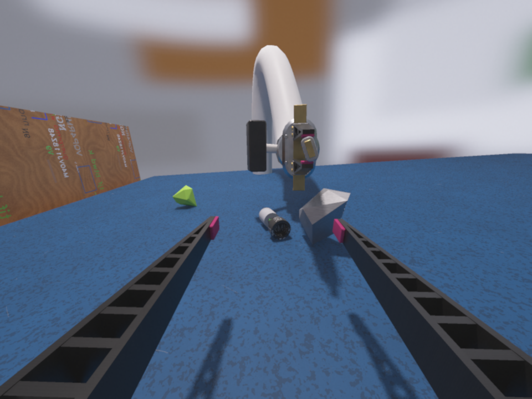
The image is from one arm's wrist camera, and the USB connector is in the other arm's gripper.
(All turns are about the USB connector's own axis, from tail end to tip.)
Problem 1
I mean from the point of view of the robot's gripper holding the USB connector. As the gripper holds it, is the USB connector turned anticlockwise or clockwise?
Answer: clockwise
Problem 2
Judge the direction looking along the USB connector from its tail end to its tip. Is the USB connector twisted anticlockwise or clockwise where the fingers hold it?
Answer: clockwise
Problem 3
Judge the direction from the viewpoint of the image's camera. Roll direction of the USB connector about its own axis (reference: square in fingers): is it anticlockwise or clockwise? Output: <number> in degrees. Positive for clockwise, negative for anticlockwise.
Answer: -19
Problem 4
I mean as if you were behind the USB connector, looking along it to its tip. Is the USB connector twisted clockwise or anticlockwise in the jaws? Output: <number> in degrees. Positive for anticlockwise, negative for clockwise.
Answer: -19
